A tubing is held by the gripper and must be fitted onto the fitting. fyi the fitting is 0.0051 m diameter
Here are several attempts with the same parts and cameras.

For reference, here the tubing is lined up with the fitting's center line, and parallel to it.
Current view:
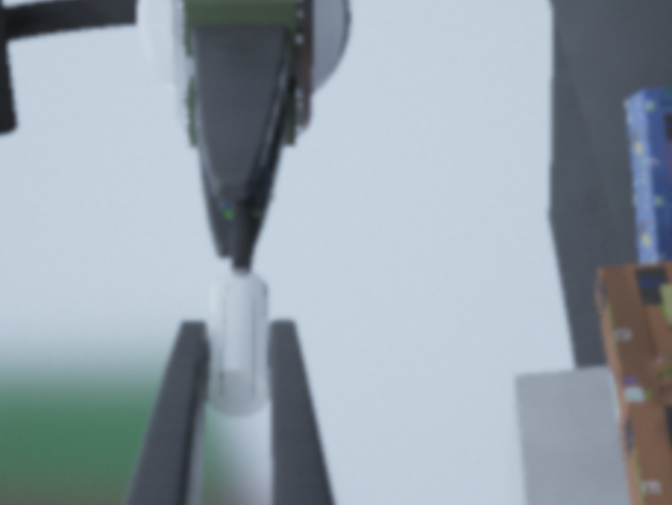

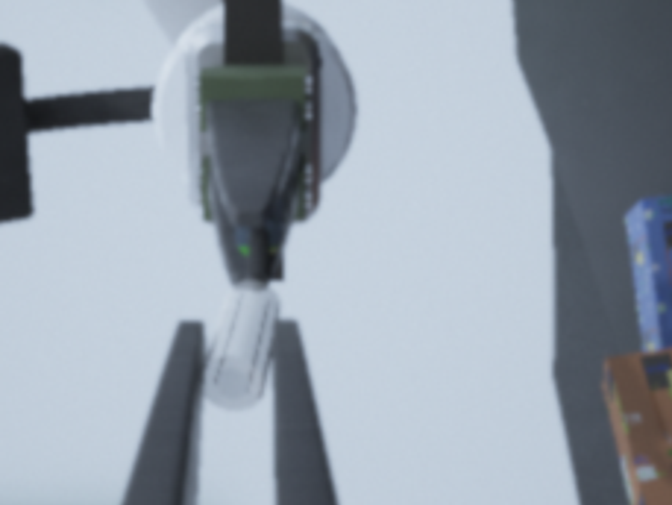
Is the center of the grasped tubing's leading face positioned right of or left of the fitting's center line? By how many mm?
Left, 1 mm
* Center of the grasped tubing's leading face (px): [253, 304]
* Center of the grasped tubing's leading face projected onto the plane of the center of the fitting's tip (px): [253, 279]
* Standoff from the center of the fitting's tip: 12 mm

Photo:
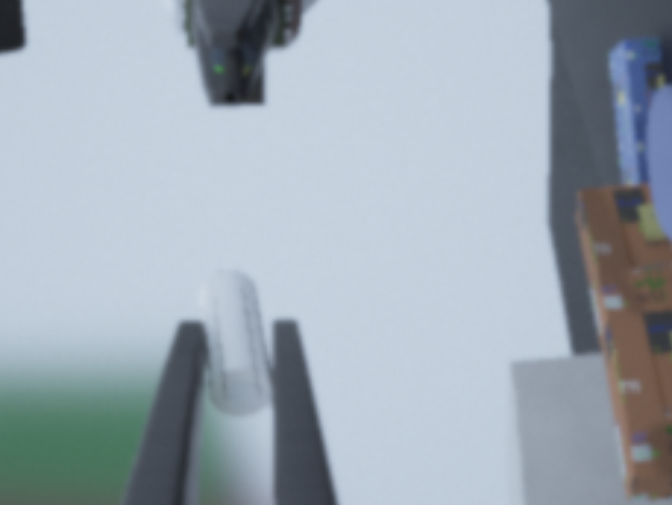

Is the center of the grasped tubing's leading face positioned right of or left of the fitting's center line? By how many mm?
Right, 2 mm
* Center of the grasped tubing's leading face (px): [228, 292]
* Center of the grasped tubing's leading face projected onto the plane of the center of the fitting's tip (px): [234, 189]
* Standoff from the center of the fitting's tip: 40 mm

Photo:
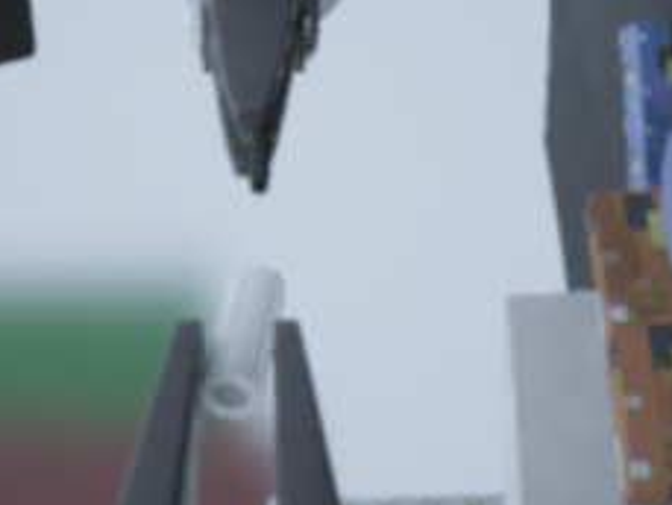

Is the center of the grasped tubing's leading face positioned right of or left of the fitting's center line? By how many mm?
0 mm
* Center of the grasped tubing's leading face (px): [259, 286]
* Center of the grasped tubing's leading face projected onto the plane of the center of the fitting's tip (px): [259, 192]
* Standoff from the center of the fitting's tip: 30 mm

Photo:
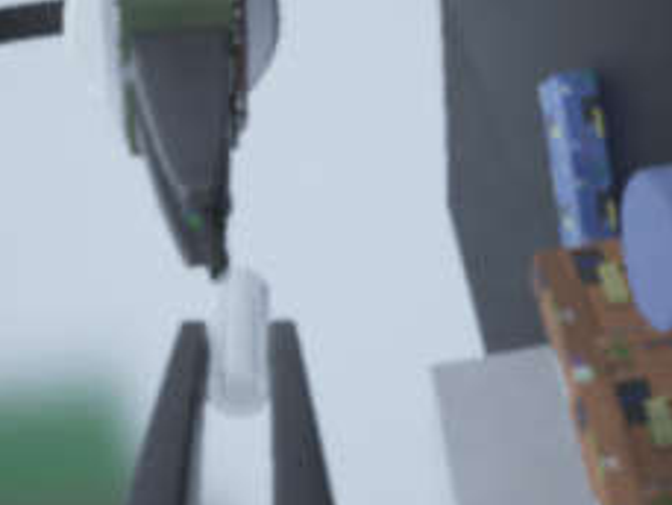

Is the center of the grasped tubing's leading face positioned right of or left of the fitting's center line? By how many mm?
Right, 3 mm
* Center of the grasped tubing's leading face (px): [240, 290]
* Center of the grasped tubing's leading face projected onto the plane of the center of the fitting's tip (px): [238, 282]
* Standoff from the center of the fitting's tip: 3 mm

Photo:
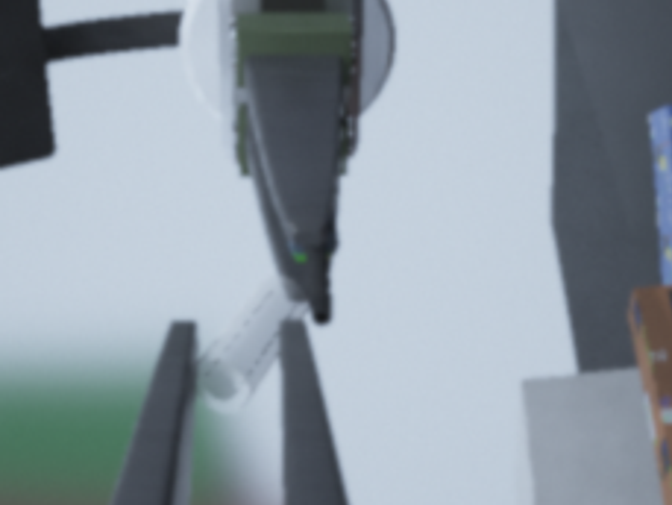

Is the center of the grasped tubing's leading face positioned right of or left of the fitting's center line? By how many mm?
Left, 7 mm
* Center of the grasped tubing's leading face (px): [282, 299]
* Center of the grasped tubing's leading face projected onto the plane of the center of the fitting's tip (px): [282, 293]
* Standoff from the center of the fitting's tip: 2 mm

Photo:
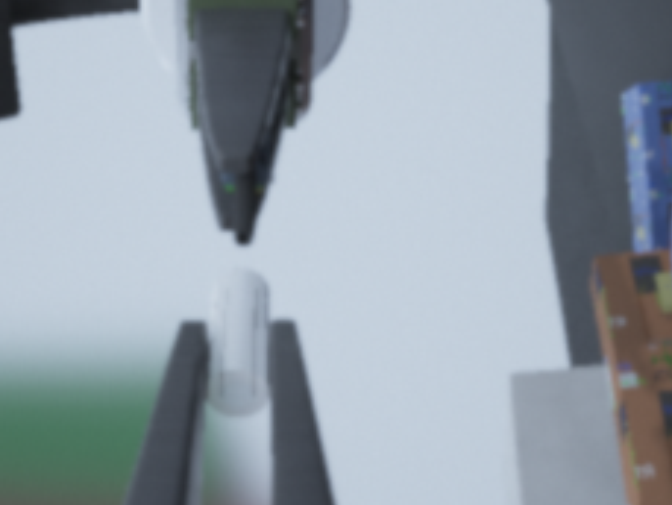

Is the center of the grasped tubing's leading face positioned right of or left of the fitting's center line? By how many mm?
0 mm
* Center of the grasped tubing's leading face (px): [241, 290]
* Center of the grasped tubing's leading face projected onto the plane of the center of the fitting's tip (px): [242, 250]
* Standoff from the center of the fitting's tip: 13 mm

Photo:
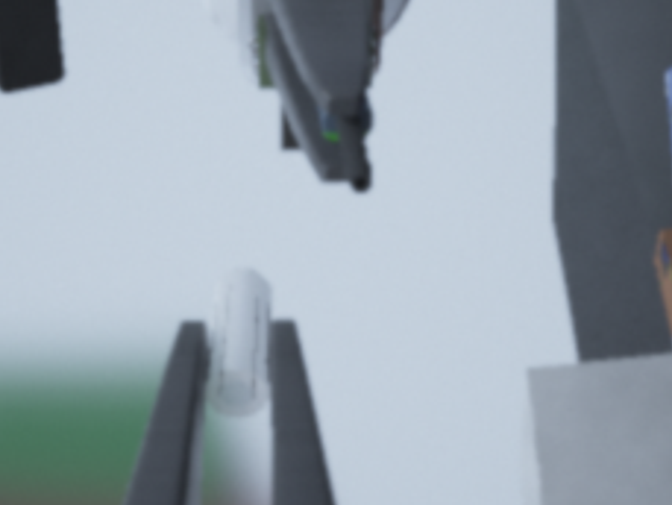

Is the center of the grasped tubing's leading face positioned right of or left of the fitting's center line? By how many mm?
Left, 22 mm
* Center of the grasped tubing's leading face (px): [243, 290]
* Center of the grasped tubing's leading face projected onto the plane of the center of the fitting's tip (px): [243, 288]
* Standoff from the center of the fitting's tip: 1 mm
